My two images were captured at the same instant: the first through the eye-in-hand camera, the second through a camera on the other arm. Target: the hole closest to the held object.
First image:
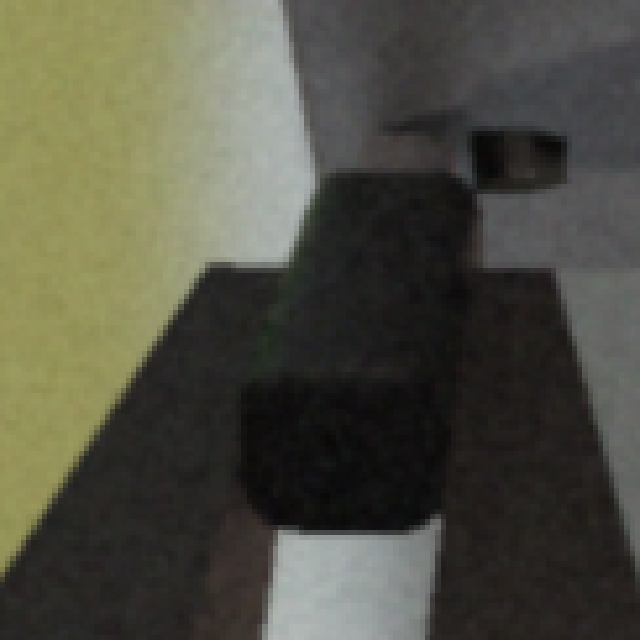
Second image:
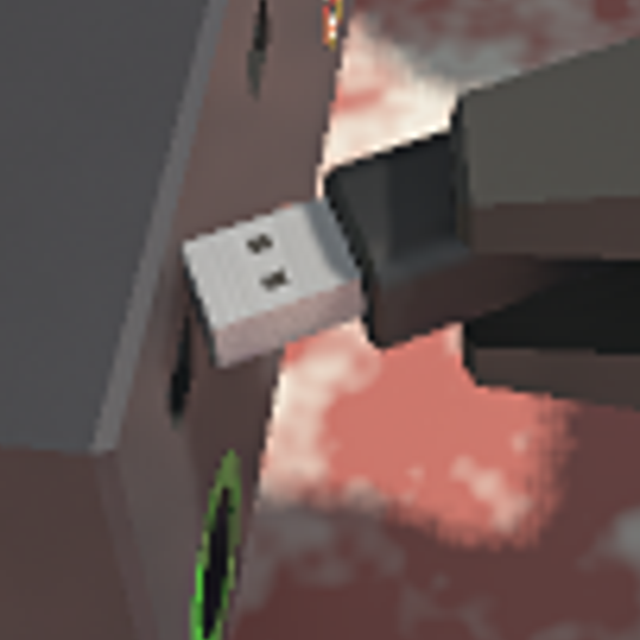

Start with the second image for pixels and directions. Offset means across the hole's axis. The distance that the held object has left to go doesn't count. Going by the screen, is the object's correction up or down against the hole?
The correction is down on the screen.
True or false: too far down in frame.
False
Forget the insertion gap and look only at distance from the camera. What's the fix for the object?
Move it away from the camera.
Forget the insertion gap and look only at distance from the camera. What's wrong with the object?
Too close to the camera.
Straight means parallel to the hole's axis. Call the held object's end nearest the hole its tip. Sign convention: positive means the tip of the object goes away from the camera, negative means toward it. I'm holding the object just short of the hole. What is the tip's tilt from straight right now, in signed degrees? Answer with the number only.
-15
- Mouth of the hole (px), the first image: x=519, y=161
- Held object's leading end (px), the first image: x=412, y=178
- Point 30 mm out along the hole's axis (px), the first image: x=509, y=482
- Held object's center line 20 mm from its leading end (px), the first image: x=385, y=285
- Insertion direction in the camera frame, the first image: [0.01, -0.77, 0.64]
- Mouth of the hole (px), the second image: x=182, y=374
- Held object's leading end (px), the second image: x=199, y=314
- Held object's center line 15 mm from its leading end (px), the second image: x=385, y=249
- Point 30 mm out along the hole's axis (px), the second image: x=564, y=413
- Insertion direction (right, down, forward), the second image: [-0.99, -0.08, 0.07]
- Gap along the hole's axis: 2.0 mm
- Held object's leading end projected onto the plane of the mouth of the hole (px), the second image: x=172, y=311
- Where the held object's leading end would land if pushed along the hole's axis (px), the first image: x=413, y=159
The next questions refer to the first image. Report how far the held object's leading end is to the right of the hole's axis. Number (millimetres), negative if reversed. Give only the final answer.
-8.5
